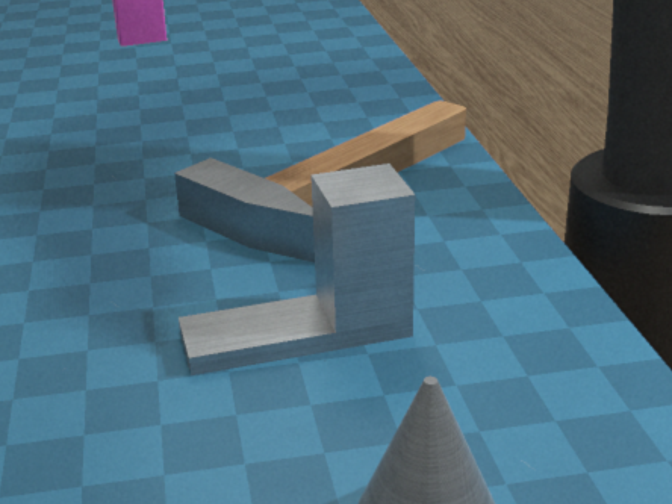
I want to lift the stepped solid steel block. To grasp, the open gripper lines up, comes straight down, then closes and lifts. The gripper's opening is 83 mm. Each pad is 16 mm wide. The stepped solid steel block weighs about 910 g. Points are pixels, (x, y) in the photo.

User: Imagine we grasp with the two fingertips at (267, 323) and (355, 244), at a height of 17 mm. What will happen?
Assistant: It slips out as the fingers close.
